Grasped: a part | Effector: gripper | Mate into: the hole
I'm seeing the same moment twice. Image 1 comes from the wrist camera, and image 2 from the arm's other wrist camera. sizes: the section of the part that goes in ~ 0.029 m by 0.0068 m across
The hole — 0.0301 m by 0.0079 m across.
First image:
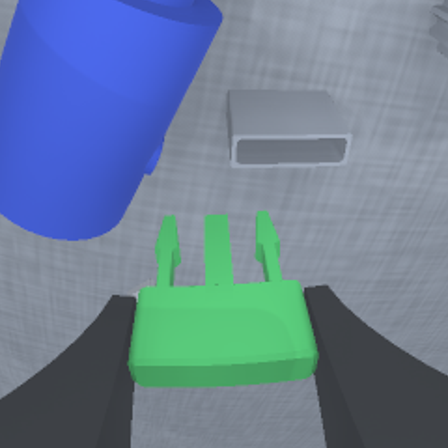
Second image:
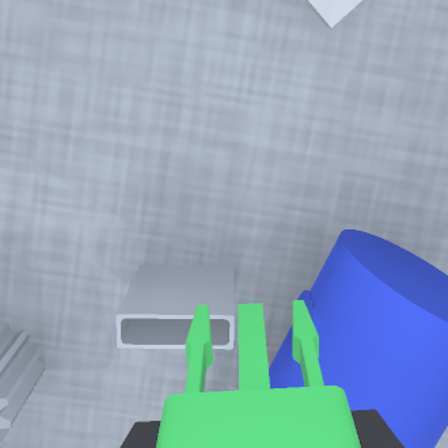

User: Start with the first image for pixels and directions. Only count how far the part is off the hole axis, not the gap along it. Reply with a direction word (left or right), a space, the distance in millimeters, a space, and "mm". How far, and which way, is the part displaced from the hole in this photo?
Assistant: left 22.5 mm
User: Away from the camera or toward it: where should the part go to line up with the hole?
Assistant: Toward it
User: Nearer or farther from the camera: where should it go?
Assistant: nearer
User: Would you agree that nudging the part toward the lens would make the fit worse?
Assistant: No
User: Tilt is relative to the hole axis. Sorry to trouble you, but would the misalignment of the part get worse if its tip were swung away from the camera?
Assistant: Yes
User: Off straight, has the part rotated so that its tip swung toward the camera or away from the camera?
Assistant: Away from the camera
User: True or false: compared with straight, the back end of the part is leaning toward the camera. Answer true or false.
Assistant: true
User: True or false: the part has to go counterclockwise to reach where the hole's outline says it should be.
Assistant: False.
